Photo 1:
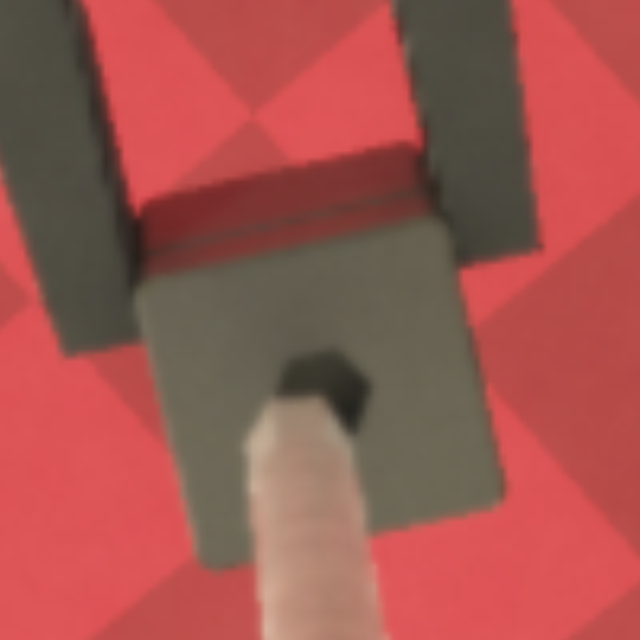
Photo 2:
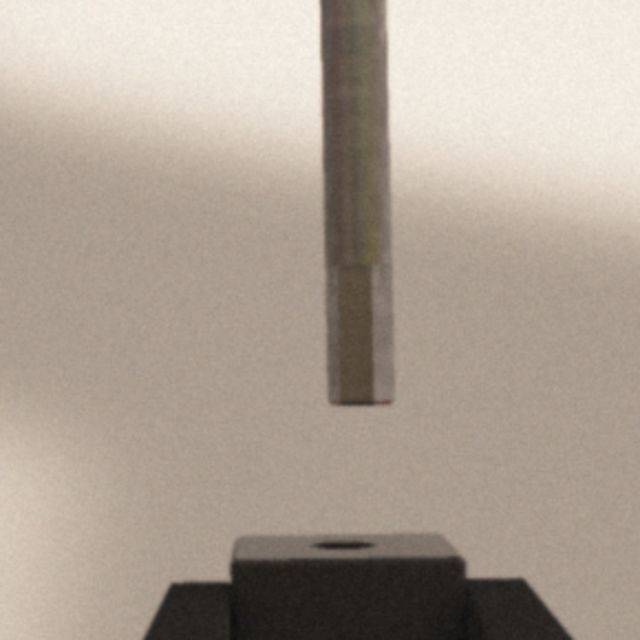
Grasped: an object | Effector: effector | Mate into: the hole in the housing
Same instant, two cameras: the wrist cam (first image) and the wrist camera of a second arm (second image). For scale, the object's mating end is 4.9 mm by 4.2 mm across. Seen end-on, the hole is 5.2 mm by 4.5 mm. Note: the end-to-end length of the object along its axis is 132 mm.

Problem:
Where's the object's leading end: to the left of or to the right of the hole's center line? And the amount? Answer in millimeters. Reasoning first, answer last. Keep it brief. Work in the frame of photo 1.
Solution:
Tip at [297, 440], hole at [322, 396]
Gap along the axis ≈ 10.2 mm
Pushed straight in, it lands at [291, 397]
Its miss has a component of 30.2 px left
Scale that way ≈ 20.0 px/mm
Offset = 30.2 / 20.0 = 1.5 mm
Final answer: 1.5 mm left
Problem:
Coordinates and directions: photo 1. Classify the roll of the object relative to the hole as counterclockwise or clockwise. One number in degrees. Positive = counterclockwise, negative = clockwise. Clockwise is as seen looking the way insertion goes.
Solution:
-11
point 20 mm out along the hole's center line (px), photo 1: [336, 485]
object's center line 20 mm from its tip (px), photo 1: [311, 537]
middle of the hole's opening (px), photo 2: [343, 545]
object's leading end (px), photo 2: [361, 404]
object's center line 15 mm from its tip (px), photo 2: [357, 197]
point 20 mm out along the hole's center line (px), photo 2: [337, 269]
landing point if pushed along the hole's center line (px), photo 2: [364, 545]
